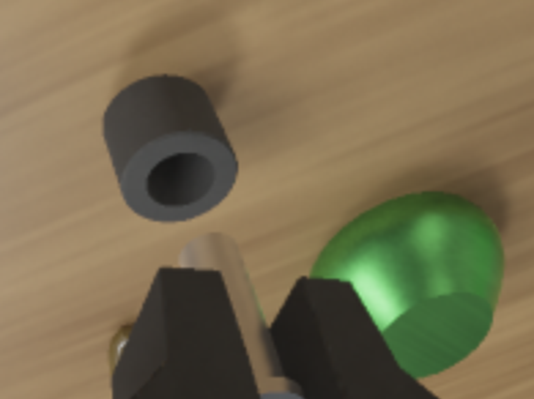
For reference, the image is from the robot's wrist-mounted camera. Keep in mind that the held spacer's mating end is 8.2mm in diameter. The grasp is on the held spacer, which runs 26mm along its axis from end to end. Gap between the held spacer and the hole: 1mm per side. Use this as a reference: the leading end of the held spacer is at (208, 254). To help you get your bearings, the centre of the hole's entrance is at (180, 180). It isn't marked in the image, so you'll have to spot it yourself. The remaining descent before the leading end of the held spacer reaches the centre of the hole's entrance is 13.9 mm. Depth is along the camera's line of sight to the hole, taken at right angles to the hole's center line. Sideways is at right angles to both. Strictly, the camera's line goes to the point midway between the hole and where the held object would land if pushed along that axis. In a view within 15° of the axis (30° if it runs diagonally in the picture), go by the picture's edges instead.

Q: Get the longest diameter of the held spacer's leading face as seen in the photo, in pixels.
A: 61 px
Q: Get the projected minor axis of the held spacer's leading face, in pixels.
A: 41 px
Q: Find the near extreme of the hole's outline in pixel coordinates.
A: (171, 155)
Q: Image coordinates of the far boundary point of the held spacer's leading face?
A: (215, 273)
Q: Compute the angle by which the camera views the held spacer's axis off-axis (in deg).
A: 49°
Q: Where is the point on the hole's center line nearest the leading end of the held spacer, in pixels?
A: (206, 251)
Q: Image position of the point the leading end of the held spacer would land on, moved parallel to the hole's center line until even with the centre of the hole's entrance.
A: (182, 183)
